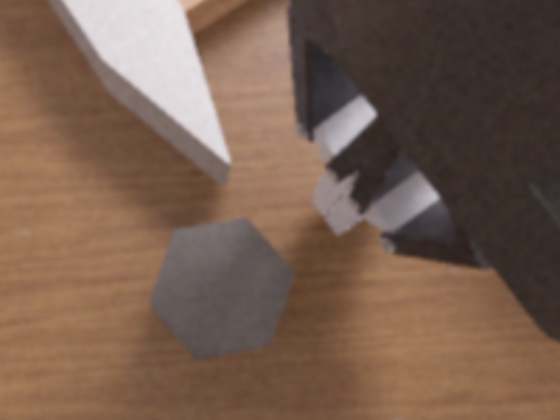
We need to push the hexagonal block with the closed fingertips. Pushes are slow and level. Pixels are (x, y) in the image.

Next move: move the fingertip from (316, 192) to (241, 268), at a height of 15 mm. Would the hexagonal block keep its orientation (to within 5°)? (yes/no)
yes
